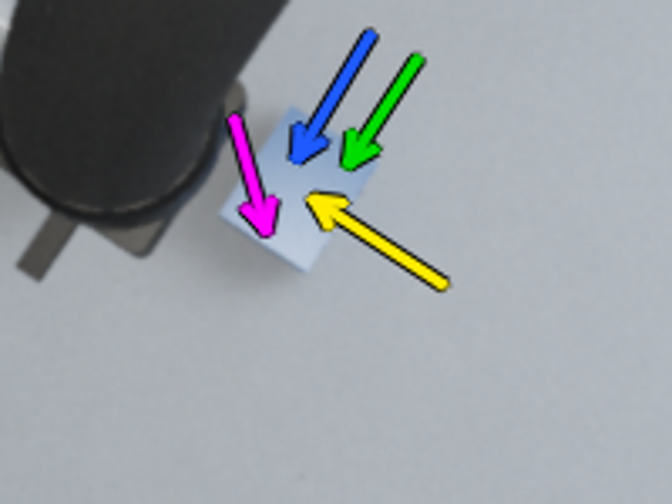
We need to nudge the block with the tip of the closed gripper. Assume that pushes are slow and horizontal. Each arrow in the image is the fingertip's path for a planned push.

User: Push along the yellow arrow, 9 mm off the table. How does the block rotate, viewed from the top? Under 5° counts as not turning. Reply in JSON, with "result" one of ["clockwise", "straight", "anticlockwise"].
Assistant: {"result": "straight"}
